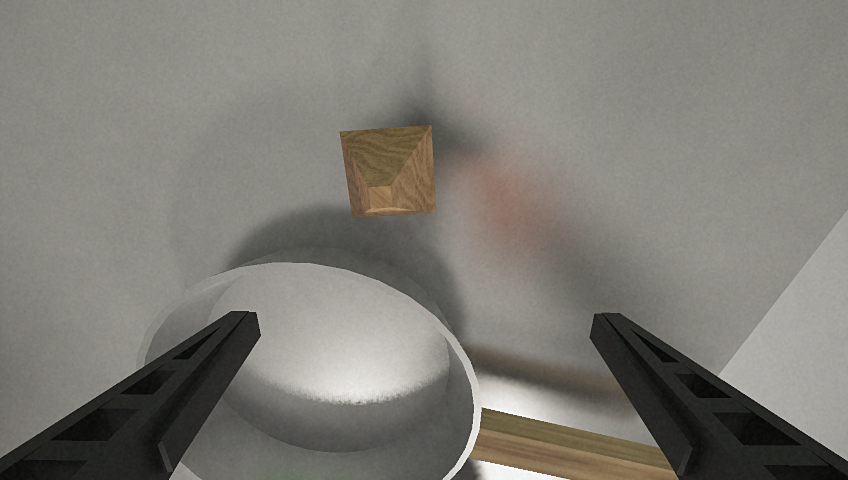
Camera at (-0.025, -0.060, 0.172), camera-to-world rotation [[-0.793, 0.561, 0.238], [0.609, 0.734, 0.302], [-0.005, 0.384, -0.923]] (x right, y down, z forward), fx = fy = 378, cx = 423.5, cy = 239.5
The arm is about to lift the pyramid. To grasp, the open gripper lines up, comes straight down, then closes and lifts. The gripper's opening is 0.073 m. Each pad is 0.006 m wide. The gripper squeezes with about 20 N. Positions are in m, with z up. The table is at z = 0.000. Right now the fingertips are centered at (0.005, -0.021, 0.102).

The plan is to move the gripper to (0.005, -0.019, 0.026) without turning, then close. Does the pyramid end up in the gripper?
No

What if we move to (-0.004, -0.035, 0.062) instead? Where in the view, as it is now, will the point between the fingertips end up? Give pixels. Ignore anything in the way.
(420, 200)

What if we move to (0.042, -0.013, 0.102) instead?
(326, 417)

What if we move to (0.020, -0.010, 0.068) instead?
(409, 306)

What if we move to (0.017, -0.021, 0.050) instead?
(399, 253)

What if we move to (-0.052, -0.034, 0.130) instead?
(775, 127)

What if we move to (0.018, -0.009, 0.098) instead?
(411, 371)

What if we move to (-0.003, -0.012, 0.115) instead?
(483, 369)
